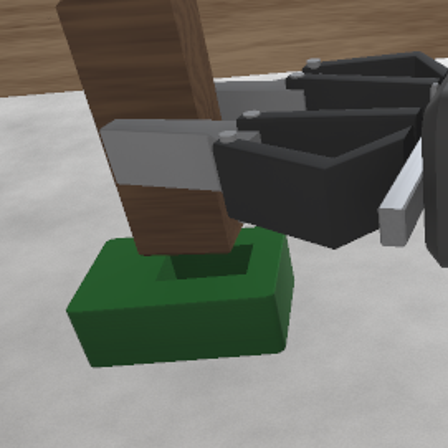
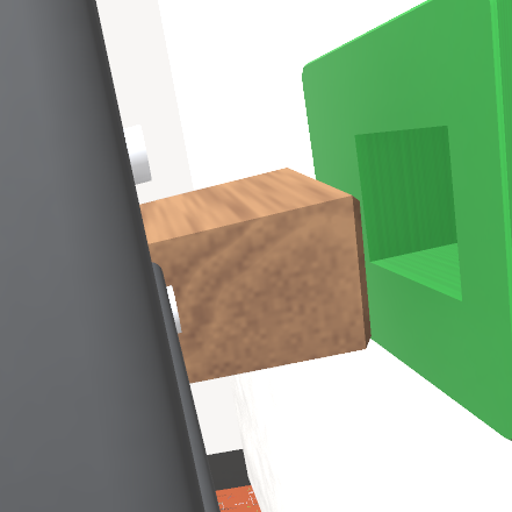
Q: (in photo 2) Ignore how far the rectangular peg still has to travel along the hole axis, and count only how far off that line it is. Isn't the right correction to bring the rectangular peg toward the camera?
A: Yes
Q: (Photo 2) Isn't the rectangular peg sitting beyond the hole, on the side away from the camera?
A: Yes
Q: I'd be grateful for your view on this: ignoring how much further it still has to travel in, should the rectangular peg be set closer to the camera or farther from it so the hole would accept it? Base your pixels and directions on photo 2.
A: closer
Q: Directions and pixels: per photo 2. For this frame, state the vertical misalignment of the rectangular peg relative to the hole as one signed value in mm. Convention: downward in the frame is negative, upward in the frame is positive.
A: -3.4 mm
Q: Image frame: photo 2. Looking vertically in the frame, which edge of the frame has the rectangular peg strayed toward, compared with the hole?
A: The bottom edge
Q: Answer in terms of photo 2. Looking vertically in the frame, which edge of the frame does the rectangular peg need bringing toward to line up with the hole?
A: The top edge
